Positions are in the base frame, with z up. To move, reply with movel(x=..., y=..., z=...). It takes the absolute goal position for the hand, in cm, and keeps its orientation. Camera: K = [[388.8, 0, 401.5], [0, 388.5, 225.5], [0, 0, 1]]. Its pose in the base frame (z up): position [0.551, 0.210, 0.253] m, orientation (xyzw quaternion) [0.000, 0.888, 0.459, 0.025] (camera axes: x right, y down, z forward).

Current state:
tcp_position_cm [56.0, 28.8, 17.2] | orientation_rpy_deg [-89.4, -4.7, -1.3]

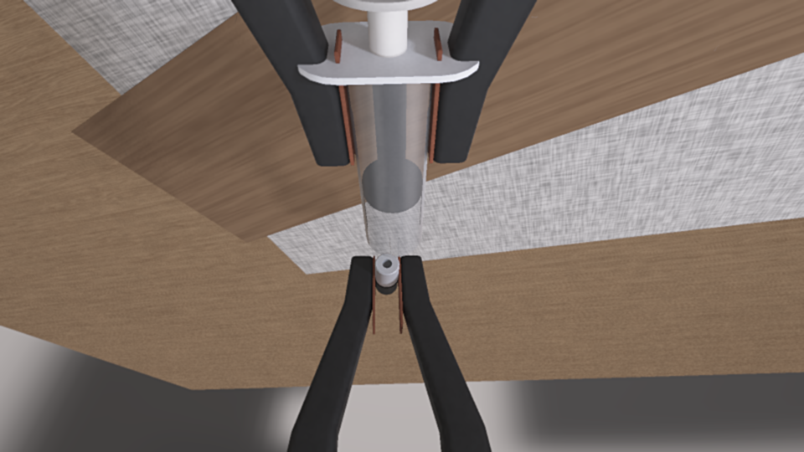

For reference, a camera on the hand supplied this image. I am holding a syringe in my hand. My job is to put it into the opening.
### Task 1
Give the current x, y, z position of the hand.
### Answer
[56.0, 28.8, 17.2]
